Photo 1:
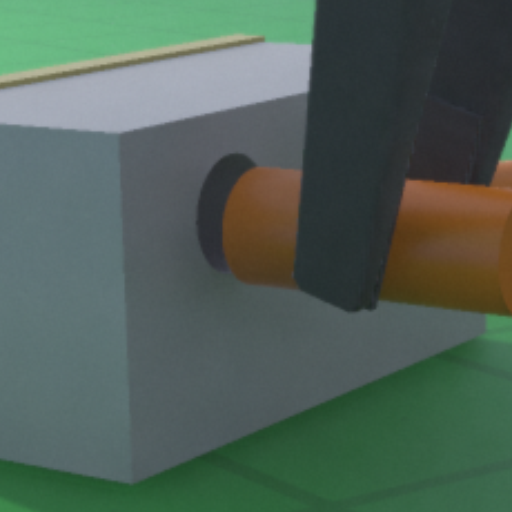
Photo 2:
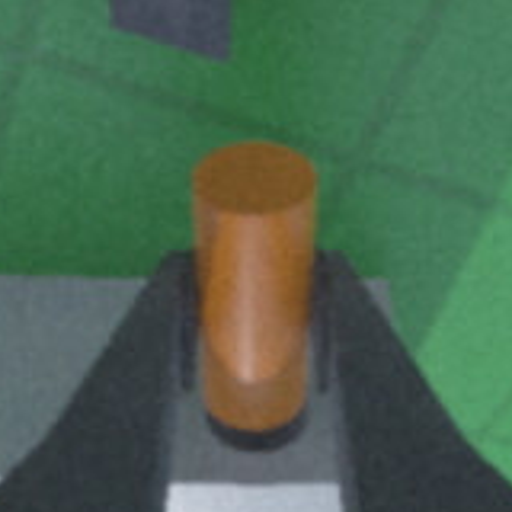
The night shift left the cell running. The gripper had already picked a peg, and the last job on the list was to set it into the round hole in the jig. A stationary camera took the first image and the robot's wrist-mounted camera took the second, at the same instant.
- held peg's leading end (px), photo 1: (257, 226)
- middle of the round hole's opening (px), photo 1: (232, 213)
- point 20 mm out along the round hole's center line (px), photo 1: (371, 227)
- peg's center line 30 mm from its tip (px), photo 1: (472, 248)
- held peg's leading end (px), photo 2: (254, 390)
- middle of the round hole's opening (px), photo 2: (257, 412)
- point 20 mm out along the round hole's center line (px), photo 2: (257, 313)
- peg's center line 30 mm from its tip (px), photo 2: (254, 226)
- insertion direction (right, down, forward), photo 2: [0.01, 0.85, 0.52]
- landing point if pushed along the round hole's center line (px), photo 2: (254, 405)
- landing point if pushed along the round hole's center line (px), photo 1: (234, 223)
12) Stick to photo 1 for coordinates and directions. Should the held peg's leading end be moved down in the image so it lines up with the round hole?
no
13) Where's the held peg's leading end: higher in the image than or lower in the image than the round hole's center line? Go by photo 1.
lower
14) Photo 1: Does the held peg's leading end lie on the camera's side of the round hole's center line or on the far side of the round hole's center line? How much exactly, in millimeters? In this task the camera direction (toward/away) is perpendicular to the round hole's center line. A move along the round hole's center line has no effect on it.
far side, 1 mm
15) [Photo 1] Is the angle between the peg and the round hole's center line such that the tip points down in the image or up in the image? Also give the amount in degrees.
0.0 deg
